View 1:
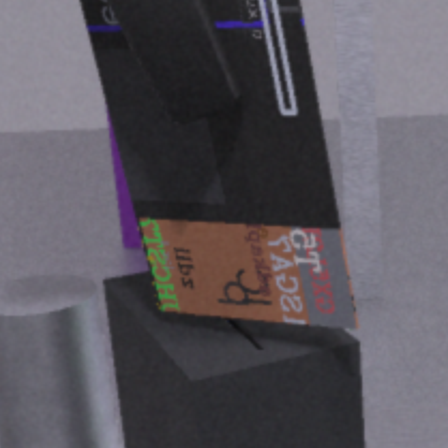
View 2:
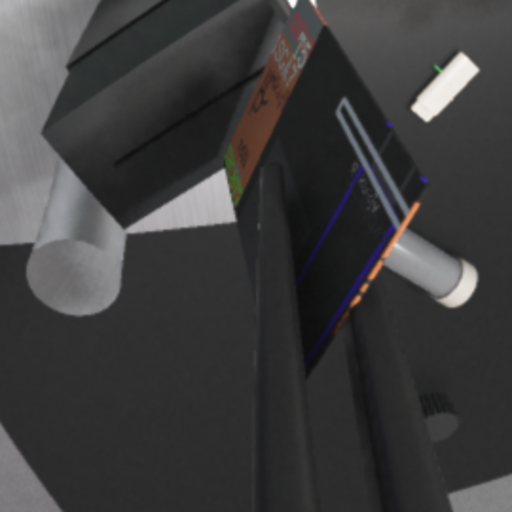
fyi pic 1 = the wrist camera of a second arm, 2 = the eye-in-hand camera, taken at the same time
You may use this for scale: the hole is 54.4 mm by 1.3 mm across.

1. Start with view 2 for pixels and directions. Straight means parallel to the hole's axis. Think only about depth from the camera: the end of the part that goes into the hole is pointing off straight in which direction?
Toward the camera
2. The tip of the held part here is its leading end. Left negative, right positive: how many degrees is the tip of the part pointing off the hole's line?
-4°
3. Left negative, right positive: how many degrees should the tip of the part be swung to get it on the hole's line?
4°
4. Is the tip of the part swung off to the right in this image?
No.
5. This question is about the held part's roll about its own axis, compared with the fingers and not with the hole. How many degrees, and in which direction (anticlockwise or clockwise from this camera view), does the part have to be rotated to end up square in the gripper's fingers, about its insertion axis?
27°, anticlockwise
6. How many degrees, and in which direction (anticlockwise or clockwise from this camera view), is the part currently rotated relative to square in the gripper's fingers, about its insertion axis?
27°, clockwise
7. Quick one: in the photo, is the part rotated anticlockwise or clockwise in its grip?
It's rotated clockwise in its grip.
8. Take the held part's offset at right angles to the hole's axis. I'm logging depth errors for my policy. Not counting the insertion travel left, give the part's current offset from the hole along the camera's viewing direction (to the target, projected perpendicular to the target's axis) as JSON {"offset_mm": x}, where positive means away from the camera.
{"offset_mm": -11.0}
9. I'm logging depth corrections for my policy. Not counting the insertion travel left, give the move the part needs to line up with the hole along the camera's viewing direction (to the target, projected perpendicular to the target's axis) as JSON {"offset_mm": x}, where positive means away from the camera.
{"offset_mm": 11.0}
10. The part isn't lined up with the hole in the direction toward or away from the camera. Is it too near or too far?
Too near
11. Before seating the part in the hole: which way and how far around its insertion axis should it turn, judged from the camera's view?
clockwise 35°
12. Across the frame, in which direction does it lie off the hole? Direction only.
right
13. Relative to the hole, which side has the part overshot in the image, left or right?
Right
